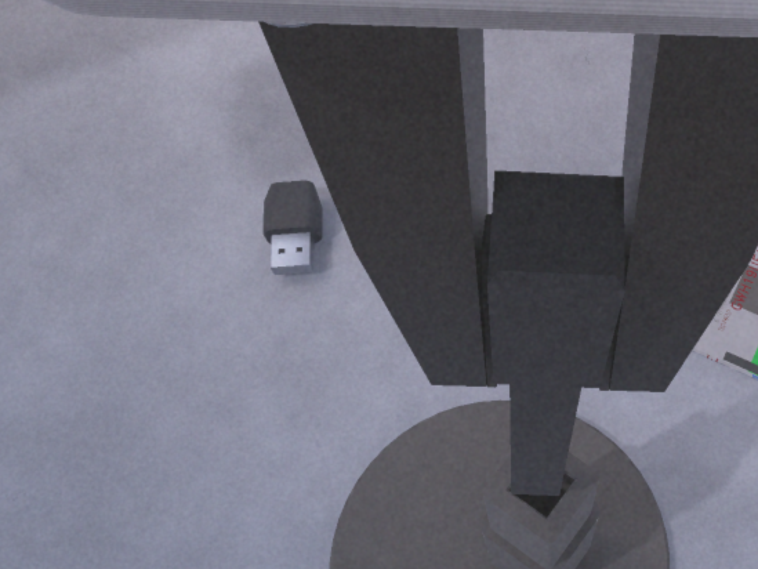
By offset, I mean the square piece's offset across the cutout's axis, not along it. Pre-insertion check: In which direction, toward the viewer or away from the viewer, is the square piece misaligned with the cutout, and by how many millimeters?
Away from the viewer, 0.8 mm
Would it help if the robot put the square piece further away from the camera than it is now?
No
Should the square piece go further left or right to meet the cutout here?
right
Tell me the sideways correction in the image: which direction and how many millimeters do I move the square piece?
Right, 1.1 mm
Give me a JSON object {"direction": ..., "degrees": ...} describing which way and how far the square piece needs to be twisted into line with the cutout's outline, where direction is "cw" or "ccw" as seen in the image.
{"direction": "cw", "degrees": 34.2}
